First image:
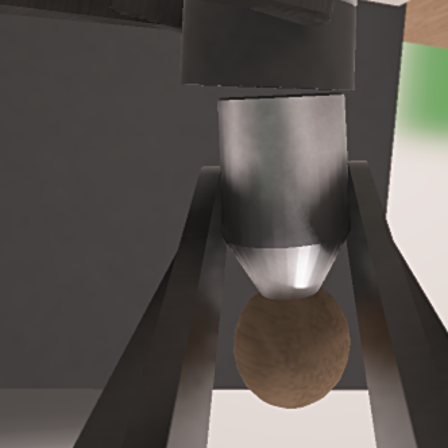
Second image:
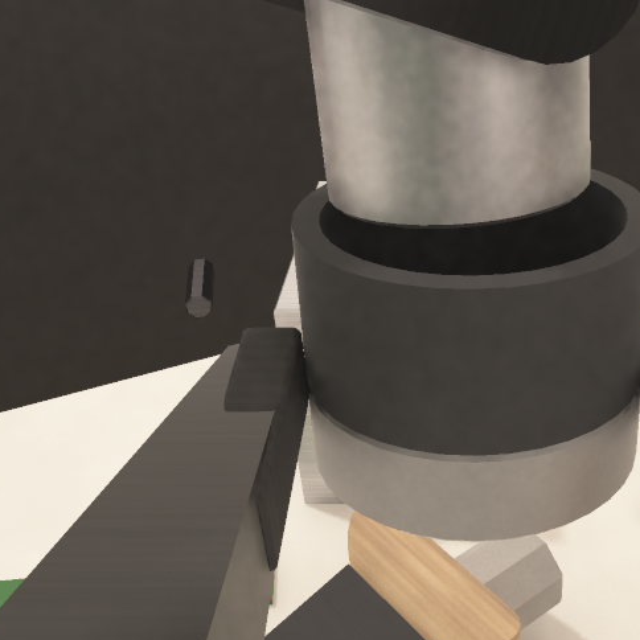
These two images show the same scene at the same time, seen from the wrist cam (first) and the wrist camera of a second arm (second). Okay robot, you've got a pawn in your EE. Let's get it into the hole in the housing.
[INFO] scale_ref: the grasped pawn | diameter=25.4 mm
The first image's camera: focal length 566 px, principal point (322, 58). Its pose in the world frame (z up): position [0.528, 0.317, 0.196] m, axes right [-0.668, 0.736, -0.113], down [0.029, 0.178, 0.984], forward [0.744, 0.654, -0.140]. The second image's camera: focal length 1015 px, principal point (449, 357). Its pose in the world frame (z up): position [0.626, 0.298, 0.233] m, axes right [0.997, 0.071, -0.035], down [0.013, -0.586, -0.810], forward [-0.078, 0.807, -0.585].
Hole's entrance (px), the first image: (267, 87)
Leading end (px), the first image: (281, 95)
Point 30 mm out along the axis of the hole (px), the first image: (261, 239)
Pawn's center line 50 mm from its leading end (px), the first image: (292, 350)
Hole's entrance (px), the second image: (472, 211)
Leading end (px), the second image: (459, 187)
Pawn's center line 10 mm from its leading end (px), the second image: (451, 83)
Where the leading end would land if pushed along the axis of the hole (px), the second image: (459, 201)
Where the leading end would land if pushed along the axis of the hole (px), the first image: (281, 87)
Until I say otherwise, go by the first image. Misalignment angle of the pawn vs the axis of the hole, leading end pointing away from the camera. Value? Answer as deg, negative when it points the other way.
0
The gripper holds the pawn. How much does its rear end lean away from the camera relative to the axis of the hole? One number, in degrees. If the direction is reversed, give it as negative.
0
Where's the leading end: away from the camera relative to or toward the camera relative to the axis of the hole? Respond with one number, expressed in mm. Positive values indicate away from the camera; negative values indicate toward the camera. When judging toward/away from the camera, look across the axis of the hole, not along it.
0
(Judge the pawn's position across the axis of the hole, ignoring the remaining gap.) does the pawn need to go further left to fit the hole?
yes
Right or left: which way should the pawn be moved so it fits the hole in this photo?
left
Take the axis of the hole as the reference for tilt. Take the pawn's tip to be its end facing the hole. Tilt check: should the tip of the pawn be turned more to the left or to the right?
right
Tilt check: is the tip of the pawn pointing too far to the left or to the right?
left
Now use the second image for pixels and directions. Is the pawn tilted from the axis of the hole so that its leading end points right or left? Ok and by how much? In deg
Right, 3 deg
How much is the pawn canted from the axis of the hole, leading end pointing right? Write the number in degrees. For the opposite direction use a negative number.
3
